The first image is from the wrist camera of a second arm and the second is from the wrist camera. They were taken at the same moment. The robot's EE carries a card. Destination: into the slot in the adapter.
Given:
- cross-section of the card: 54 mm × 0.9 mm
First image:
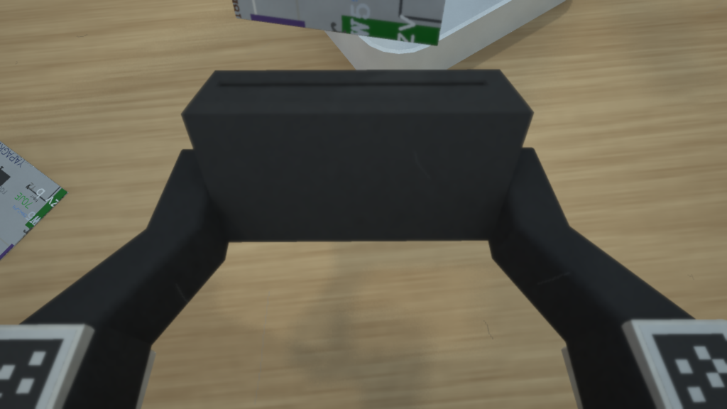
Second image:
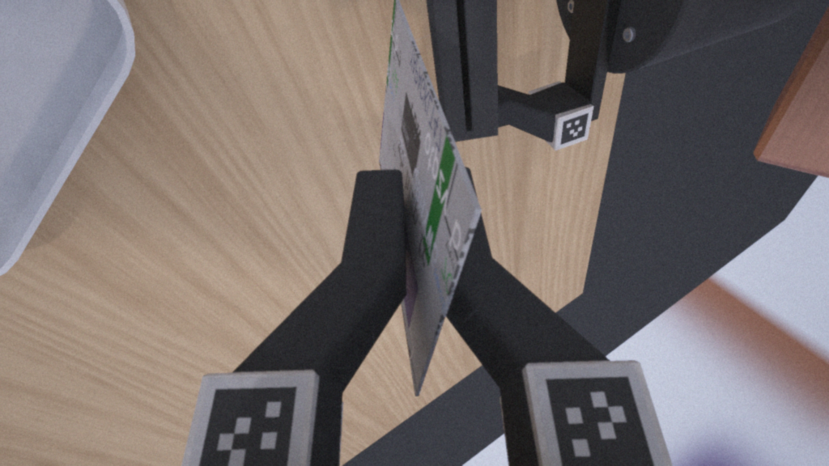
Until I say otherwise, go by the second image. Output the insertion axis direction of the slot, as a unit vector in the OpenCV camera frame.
[-0.03, -0.73, 0.68]
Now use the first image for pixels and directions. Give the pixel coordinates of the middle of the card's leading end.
(331, 31)
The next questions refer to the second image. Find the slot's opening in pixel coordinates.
(463, 55)
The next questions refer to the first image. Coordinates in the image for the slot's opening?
(352, 83)
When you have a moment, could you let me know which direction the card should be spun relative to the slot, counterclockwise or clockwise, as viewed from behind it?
Counterclockwise
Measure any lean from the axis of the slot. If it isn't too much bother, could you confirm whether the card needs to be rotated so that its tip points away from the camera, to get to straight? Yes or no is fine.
No
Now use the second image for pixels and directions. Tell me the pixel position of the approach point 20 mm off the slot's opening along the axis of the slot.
(472, 87)
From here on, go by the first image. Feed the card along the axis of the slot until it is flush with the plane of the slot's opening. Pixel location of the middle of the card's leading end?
(332, 44)
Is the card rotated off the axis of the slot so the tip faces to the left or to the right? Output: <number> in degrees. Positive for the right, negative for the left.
0
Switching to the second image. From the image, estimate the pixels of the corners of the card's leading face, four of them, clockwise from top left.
(393, 1), (396, 1), (381, 158), (379, 157)
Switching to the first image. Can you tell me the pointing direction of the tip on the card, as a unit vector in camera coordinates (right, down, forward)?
[-0.01, 0.67, 0.74]
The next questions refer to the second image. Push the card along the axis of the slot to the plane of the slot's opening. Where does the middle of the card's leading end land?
(386, 85)
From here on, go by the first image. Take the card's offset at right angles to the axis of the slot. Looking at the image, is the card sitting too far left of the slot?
Yes
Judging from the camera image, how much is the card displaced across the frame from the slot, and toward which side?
4.3 mm toward the left
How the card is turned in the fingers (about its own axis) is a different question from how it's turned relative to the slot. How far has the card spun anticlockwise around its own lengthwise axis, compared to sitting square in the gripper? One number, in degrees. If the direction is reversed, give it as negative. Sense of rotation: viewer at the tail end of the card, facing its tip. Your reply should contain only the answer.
-9
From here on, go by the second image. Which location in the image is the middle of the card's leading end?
(386, 90)
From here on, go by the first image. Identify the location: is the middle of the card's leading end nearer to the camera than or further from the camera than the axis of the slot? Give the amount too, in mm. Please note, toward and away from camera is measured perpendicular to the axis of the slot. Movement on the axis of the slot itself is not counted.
Further, 25.3 mm
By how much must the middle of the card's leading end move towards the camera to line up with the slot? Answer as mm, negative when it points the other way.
25.3
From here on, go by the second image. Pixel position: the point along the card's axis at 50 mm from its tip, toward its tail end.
(409, 192)
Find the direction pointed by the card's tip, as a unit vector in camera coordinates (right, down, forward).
[-0.15, -0.71, 0.69]
